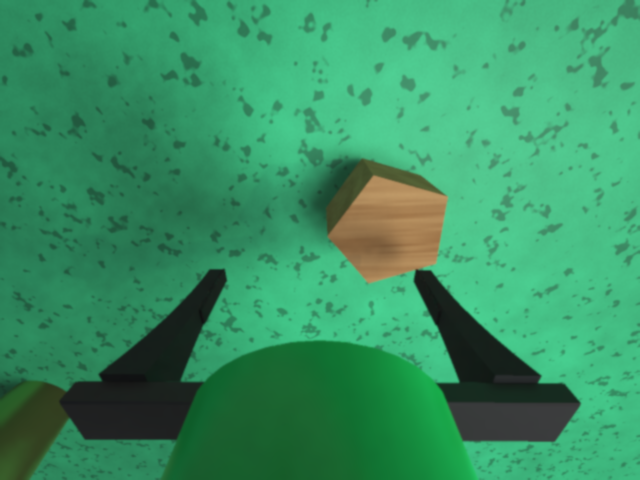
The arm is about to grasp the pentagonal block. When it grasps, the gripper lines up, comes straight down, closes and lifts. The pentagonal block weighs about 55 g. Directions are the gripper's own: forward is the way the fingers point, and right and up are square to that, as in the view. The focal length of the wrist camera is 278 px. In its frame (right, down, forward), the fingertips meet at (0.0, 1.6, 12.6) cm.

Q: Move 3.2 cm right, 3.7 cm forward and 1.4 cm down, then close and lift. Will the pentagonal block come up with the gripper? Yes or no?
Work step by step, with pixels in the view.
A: Open fingertips: (302, 258) and (445, 258)
Their height above the table: 2.2 cm
Way in: clear.
The fingers overlap it by 1.8 cm from their tips.
They meet a corner or a slope.
That's too steep for friction to hold.
Answer: No
